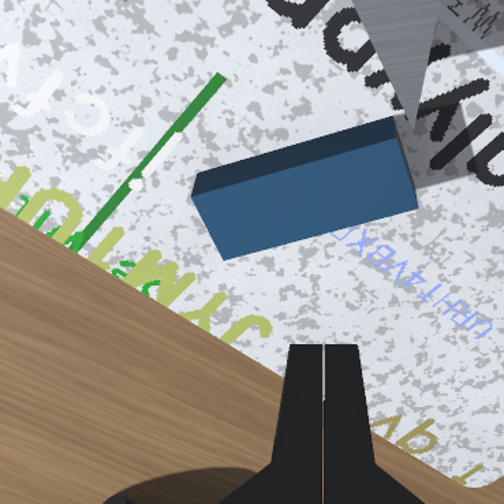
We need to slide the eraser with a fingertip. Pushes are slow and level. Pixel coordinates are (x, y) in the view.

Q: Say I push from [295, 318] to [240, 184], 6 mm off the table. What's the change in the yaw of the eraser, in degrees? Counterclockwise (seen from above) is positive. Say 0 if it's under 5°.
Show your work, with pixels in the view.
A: In the view, it goes mostly up.
The center of mass is at [305, 190].
The push's line passes left of the center of mass.
Pushing up, left of the center of mass, turns it clockwise.
Answer: -44
